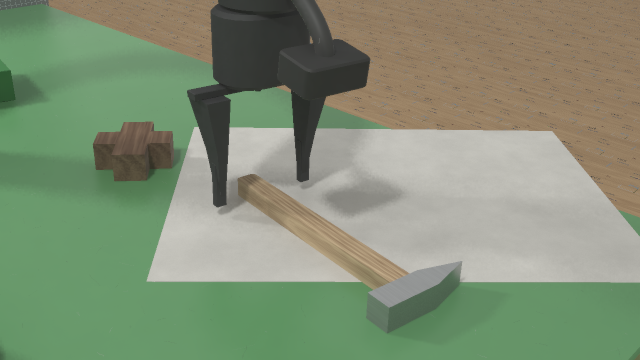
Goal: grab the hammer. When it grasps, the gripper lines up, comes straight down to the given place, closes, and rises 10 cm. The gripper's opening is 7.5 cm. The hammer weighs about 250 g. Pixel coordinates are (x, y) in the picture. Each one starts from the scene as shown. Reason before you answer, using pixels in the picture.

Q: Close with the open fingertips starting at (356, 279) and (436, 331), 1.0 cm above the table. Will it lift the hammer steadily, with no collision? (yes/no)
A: Way in: clear.
The fingers overlap it by 1.1 cm from their tips.
Width at the pads: 2.0 cm
Once gripped, the pads press on it head-on.
Weight: about 250 g
Center of mass: (396, 285), 2.3 cm horizontally from the middle of where it's gripped
The pads can hold that.
Answer: yes

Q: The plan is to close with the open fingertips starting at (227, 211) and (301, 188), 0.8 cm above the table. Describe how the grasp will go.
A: Way in: clear.
The fingers overlap it by 0.8 cm from their tips.
Width at the pads: 1.8 cm
Once gripped, the pads press on it head-on.
Weight: about 250 g
Center of mass: (396, 285), 16.2 cm horizontally from the middle of where it's gripped
That's more twist than the pads can resist.
Answer: It swings in the fingers, since they grip too far from its center of mass.

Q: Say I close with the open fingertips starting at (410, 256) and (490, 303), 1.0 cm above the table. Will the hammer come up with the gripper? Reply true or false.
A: Way in: clear.
The fingers overlap it by 1.1 cm from their tips.
Width at the pads: 0.8 cm
Once gripped, the pads press on it about 15° from head-on.
Weight: about 250 g
Center of mass: (396, 285), 3.9 cm horizontally from the middle of where it's gripped
The pads can hold that.
Answer: true

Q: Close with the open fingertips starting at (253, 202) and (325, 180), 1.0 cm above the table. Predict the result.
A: Way in: clear.
The fingers overlap it by 0.5 cm from their tips.
Width at the pads: 1.8 cm
Once gripped, the pads press on it about 5° from head-on.
Weight: about 250 g
Center of mass: (396, 285), 15.9 cm horizontally from the middle of where it's gripped
That's more twist than the pads can resist.
Answer: It swings in the fingers, since they grip too far from its center of mass.

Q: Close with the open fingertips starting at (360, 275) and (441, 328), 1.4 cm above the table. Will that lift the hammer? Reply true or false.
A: Way in: clear.
The fingers overlap it by 0.6 cm from their tips.
Width at the pads: 2.0 cm
Once gripped, the pads press on it head-on.
Weight: about 250 g
Center of mass: (396, 285), 2.3 cm horizontally from the middle of where it's gripped
The pads can hold that.
Answer: true

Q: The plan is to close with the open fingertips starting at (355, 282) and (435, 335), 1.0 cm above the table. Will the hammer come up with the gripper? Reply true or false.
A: Way in: clear.
The fingers overlap it by 1.1 cm from their tips.
Width at the pads: 2.0 cm
Once gripped, the pads press on it head-on.
Weight: about 250 g
Center of mass: (396, 285), 2.6 cm horizontally from the middle of where it's gripped
The pads can hold that.
Answer: true

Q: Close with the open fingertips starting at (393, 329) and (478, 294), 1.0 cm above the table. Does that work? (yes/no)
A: Way in: clear.
Between the pads: nothing. They close 0.7 cm to the side of it.
Answer: no

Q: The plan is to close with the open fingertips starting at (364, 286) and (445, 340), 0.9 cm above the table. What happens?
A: Way in: clear.
The fingers overlap it by 1.2 cm from their tips.
Width at the pads: 2.1 cm
Once gripped, the pads press on it head-on.
Weight: about 250 g
Center of mass: (396, 285), 2.4 cm horizontally from the middle of where it's gripped
The pads can hold that.
Answer: It's held firmly, and lifts cleanly.
